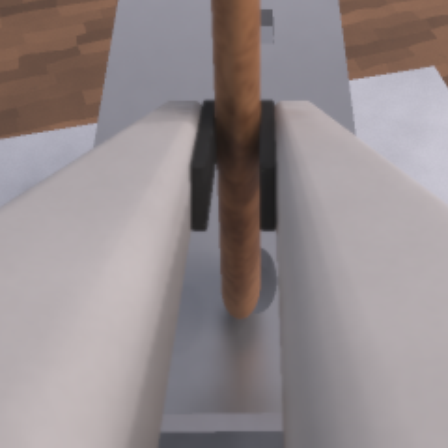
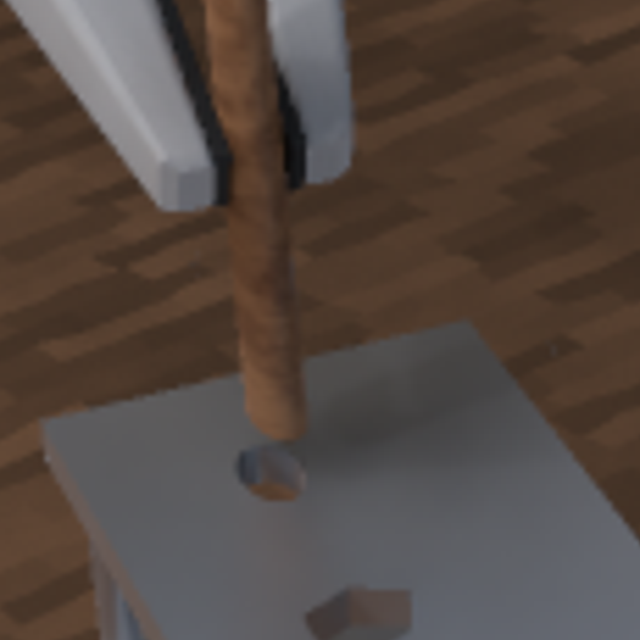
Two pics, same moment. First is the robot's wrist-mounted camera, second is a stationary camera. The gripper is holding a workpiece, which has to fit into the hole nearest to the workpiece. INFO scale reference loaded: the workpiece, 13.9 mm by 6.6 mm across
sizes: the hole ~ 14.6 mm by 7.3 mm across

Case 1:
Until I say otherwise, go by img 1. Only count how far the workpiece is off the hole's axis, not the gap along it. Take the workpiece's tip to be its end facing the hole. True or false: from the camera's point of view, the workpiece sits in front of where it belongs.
True
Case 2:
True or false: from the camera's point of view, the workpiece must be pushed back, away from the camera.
True
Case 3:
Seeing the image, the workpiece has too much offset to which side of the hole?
The left
